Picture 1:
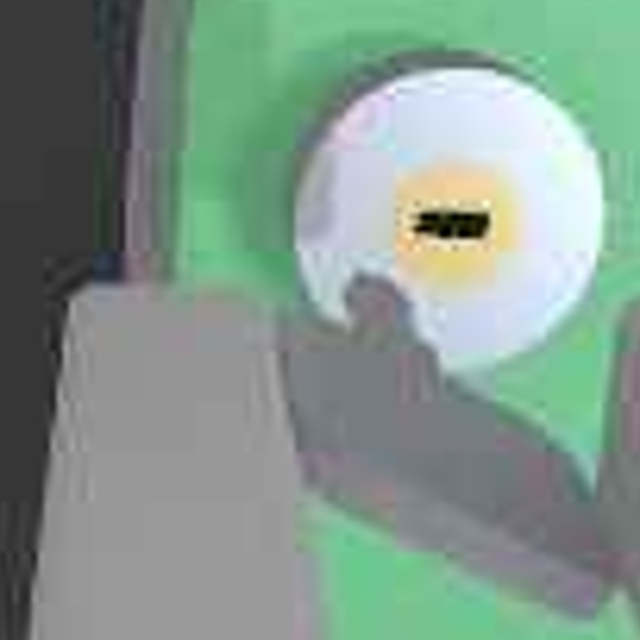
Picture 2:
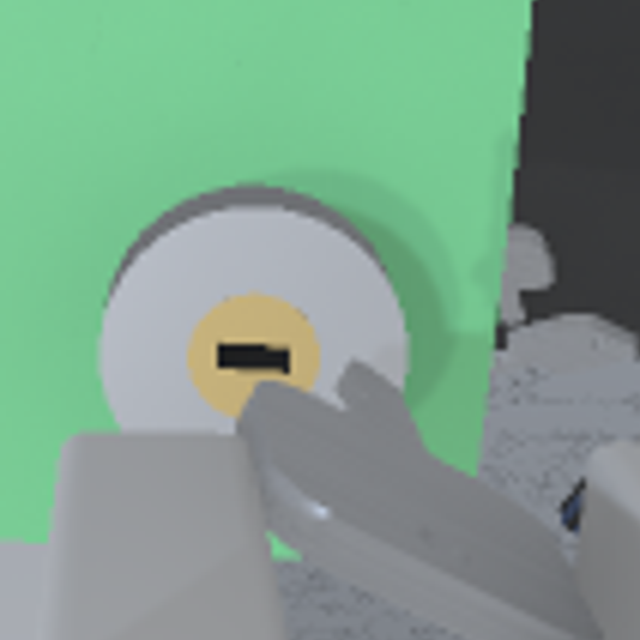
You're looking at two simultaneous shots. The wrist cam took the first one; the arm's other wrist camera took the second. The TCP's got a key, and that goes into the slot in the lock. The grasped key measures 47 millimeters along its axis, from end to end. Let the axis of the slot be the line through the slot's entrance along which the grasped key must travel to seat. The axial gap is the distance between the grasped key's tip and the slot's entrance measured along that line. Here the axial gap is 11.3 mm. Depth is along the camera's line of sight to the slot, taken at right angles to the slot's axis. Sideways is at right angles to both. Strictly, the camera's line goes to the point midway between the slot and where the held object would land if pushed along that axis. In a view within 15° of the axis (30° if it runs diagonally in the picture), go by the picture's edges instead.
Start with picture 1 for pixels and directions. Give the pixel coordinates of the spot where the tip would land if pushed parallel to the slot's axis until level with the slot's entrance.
(358, 248)
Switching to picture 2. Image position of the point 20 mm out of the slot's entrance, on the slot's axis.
(259, 431)
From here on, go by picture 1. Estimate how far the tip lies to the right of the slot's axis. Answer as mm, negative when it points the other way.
-8.6
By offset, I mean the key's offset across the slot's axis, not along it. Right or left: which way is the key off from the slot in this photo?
It's off to the left.
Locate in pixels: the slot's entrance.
(452, 223)
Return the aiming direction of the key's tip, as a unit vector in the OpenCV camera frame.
[0.00, -0.39, 0.92]
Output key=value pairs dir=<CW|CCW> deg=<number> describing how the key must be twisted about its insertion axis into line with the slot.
dir=CCW deg=24
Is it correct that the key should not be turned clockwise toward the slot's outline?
Yes
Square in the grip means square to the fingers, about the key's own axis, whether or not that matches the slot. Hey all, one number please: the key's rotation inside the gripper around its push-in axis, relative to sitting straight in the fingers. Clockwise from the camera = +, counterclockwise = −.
26°
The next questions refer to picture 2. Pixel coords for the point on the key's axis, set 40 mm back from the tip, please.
(428, 557)
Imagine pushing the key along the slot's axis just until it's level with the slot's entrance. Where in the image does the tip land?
(346, 335)
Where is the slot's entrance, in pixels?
(253, 357)
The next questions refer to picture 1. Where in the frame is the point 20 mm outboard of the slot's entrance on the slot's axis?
(500, 293)
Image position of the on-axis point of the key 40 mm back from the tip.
(450, 495)
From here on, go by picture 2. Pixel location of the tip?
(356, 373)
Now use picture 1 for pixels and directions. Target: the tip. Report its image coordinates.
(377, 287)
